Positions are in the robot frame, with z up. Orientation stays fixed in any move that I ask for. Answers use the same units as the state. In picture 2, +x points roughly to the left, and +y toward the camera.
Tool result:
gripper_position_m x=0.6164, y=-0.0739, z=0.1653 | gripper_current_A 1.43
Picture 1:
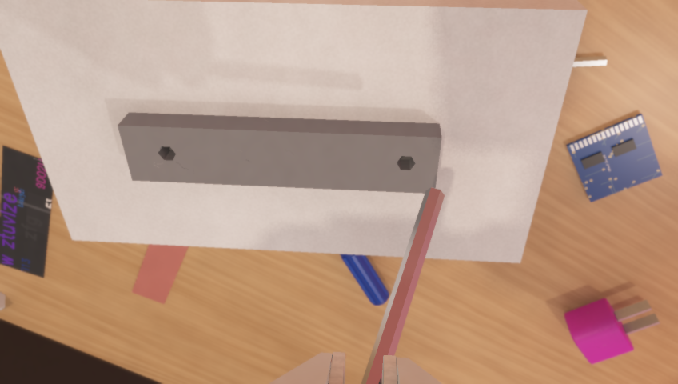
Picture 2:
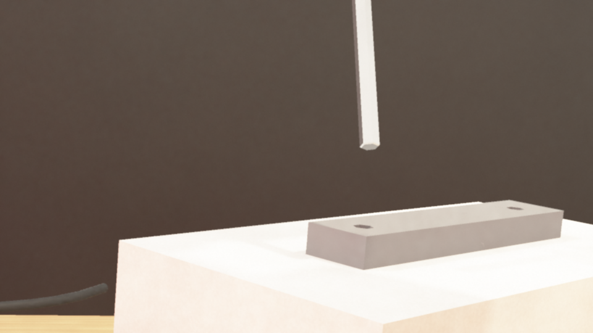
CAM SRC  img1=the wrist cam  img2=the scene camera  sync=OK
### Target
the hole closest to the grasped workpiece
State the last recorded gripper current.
1.43 A
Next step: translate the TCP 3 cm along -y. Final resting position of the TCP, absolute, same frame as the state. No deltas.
x=0.6164, y=-0.1039, z=0.1653
